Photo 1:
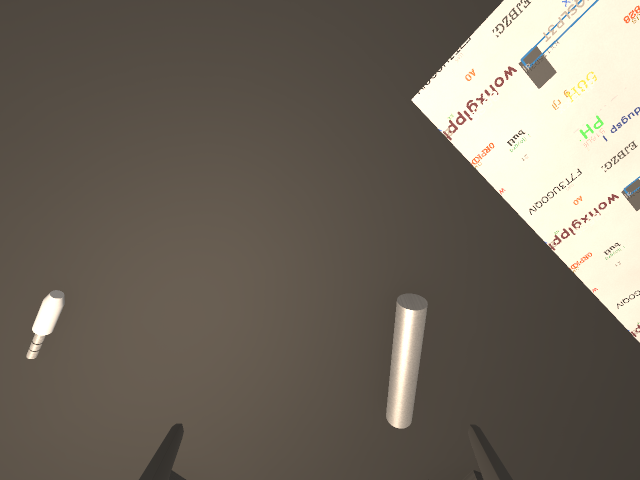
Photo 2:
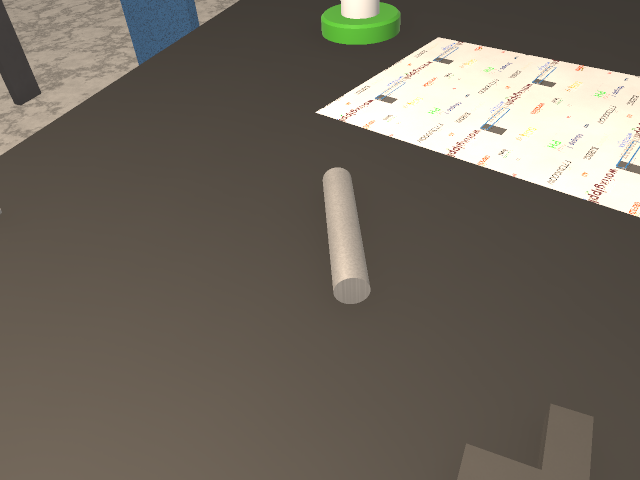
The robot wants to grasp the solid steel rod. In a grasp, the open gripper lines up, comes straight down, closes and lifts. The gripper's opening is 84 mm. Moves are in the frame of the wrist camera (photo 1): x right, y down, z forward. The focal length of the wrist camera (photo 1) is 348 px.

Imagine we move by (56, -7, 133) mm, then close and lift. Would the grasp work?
Yes.
